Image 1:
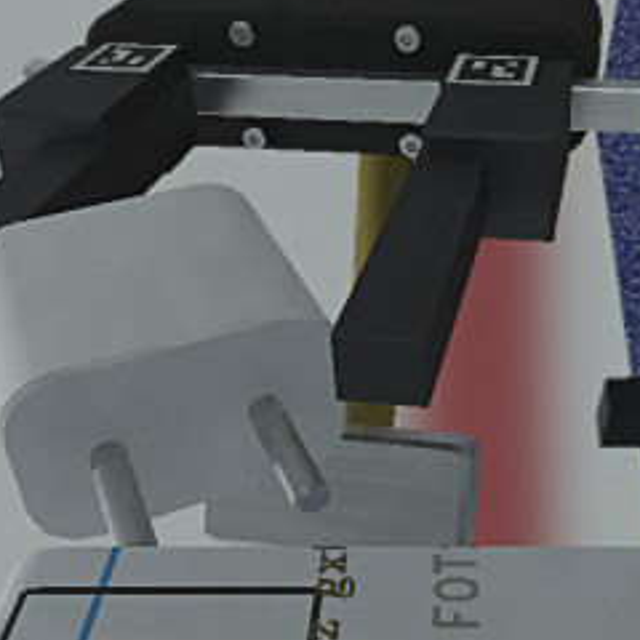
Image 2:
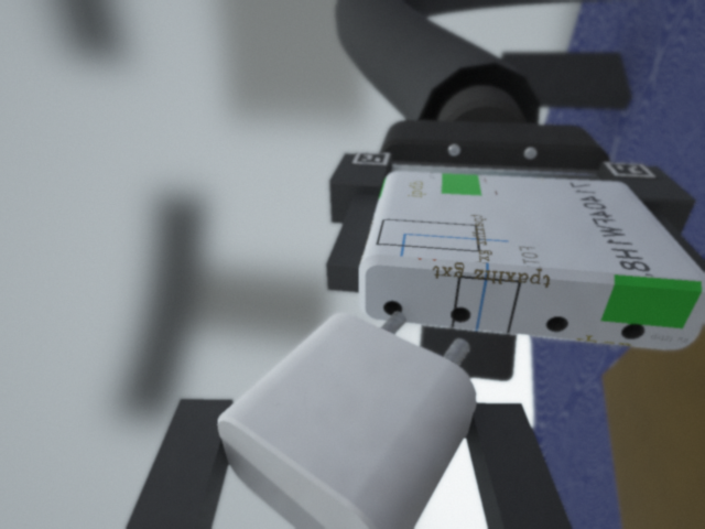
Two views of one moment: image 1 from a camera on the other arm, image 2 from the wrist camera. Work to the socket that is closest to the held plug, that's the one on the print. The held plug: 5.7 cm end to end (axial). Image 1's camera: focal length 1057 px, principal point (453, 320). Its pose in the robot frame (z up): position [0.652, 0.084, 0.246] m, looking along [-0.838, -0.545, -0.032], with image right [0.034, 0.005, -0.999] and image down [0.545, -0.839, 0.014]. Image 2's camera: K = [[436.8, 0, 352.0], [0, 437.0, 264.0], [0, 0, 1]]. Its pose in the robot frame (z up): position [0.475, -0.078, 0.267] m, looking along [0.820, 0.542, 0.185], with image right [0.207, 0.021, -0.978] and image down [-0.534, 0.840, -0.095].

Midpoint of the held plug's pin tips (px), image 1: (229, 529)
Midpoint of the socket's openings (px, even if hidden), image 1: (209, 580)
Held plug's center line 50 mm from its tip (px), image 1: (134, 300)
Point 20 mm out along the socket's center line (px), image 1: (241, 456)
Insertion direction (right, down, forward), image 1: [0.00, 0.54, -0.84]
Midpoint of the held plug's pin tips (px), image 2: (430, 330)
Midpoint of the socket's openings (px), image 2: (426, 311)
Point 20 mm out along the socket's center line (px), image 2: (423, 362)
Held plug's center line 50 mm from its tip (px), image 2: (315, 472)
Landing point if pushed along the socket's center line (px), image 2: (430, 318)
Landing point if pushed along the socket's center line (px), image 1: (220, 563)
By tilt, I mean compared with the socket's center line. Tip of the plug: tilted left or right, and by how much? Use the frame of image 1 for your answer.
Right by 25°
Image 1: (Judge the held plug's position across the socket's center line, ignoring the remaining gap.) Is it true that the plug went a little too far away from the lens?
No
